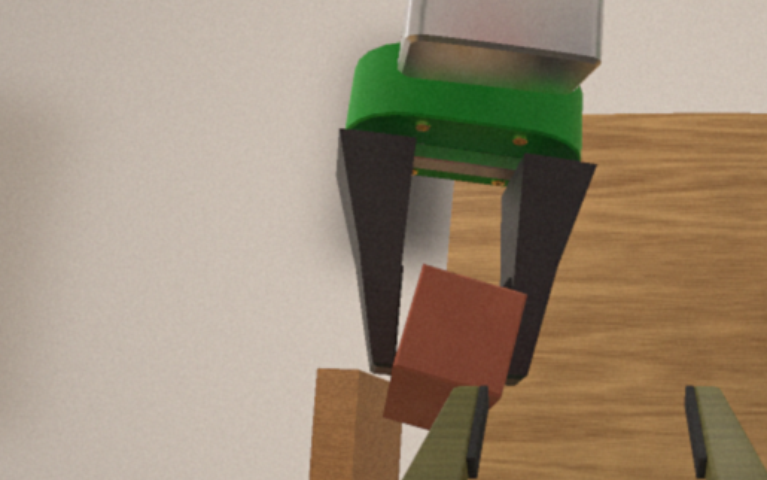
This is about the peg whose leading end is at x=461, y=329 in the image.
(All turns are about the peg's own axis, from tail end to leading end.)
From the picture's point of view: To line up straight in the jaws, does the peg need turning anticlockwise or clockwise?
Anticlockwise
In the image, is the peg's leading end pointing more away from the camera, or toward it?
Toward
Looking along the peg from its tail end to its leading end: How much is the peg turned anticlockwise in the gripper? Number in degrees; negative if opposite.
+12
